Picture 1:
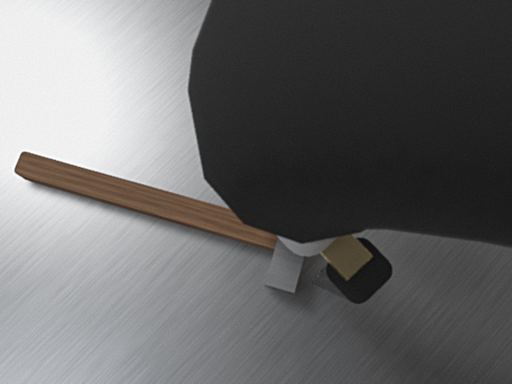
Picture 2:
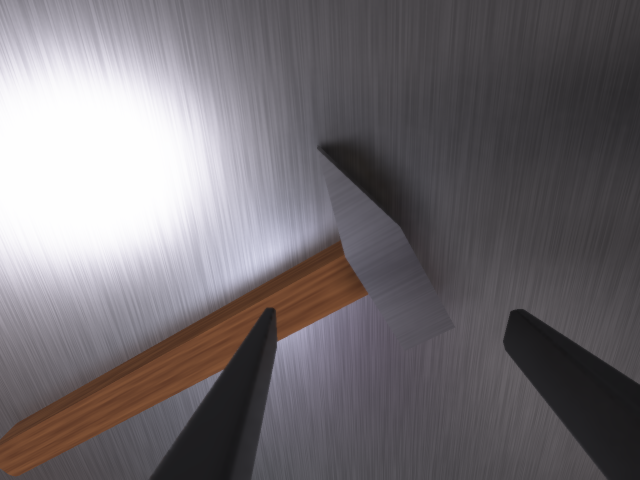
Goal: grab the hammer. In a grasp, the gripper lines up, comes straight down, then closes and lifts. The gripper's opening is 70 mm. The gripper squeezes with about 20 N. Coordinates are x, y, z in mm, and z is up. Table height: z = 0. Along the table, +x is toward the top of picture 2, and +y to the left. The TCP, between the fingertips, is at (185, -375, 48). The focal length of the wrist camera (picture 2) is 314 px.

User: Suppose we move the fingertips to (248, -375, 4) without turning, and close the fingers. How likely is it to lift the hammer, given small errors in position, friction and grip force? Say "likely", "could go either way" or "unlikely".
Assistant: unlikely

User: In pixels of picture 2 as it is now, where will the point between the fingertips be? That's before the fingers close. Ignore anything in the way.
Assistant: (380, 109)

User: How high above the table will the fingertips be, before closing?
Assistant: 4 mm

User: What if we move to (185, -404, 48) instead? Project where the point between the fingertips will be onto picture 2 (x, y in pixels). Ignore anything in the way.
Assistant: (489, 326)

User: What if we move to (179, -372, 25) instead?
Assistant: (371, 303)

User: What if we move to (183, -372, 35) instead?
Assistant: (375, 307)

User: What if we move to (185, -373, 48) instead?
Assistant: (387, 326)
